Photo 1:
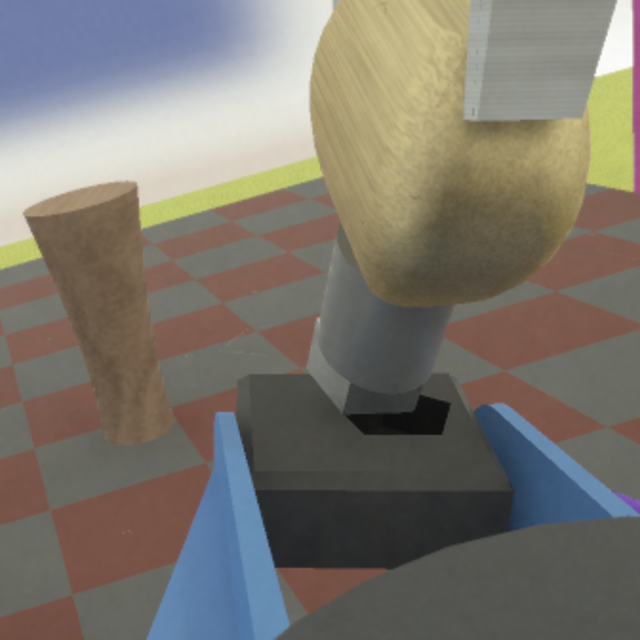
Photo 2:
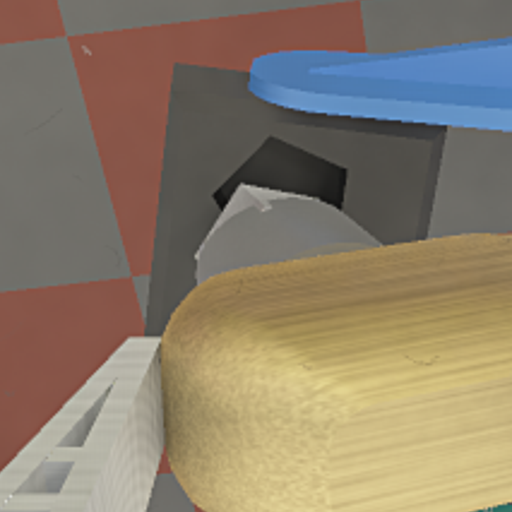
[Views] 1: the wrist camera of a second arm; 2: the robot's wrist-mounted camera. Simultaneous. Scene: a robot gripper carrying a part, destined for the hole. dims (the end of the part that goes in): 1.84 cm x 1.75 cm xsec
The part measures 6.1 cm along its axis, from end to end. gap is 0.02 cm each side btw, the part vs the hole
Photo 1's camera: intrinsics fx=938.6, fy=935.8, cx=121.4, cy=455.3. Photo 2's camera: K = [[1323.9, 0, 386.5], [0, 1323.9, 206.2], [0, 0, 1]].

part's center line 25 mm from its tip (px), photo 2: (329, 312)
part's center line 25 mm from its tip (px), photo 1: (399, 251)
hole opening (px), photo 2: (284, 203)
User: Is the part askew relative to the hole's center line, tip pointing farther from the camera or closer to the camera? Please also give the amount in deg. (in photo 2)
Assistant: 1° farther
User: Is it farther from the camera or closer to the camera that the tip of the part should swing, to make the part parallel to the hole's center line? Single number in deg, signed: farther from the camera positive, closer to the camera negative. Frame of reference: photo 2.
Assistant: -1
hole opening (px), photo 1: (395, 411)
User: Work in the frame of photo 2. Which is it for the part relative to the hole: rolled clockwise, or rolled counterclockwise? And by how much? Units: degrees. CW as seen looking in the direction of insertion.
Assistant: 9° counterclockwise
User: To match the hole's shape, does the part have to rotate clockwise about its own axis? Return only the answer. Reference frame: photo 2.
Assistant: yes
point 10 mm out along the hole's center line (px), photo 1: (400, 354)
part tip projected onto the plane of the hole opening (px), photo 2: (261, 232)
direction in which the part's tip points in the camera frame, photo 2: [-0.40, -0.30, 0.87]
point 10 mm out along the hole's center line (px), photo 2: (287, 230)
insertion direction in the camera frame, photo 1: [0.05, 0.87, 0.49]
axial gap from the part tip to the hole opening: 4.2 mm
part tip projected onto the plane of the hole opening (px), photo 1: (363, 404)
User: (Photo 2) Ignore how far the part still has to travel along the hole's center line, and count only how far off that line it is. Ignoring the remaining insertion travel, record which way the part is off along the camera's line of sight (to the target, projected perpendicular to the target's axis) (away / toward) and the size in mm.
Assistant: Away, 4.0 mm
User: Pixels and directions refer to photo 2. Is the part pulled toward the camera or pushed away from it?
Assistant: pushed
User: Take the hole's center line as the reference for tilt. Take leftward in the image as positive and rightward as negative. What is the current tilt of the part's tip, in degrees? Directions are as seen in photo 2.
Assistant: 17°
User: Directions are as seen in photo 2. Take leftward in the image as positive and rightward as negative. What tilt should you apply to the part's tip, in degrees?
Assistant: -17°
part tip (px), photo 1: (365, 381)
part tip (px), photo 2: (262, 244)
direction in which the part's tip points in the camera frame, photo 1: [-0.01, 0.69, 0.72]
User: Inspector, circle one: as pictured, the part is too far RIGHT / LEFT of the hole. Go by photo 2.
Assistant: Left
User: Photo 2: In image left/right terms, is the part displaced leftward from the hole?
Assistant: Yes
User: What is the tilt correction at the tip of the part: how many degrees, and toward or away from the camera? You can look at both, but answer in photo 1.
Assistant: 16° toward the camera
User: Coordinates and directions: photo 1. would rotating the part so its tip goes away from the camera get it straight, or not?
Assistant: no
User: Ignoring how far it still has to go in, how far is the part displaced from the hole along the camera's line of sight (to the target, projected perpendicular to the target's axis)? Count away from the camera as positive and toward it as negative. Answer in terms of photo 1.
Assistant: +1.6 mm
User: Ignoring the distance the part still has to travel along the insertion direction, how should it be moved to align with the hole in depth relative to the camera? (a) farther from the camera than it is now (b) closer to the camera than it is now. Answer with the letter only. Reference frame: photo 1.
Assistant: b
